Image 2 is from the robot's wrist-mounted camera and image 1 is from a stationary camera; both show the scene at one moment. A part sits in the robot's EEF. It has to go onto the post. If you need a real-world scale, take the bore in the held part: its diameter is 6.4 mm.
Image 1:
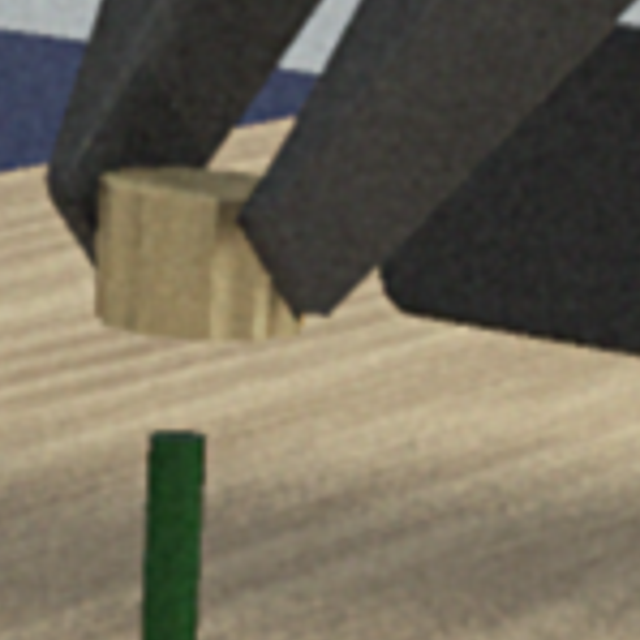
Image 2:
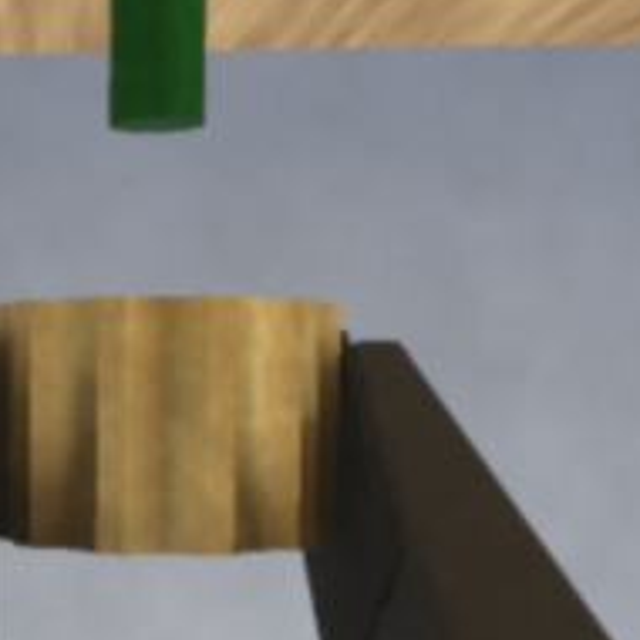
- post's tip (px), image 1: (177, 435)
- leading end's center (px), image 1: (199, 322)
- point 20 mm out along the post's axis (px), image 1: (185, 245)
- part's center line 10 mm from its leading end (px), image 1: (204, 227)
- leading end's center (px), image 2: (160, 306)
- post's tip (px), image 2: (156, 125)
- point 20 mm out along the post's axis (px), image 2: (154, 438)
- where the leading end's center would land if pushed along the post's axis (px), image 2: (162, 118)
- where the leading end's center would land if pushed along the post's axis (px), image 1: (194, 430)

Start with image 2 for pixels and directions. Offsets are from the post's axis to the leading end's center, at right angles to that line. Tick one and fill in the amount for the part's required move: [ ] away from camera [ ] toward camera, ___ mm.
Away from camera, 3 mm

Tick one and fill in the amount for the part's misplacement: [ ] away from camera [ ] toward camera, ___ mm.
Toward camera, 3 mm

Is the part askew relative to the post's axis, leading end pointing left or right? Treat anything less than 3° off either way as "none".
none

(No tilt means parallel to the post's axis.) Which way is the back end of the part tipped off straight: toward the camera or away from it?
The back end is tipped toward the camera.

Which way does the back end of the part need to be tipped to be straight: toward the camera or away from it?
The back end needs to be tipped away from the camera.
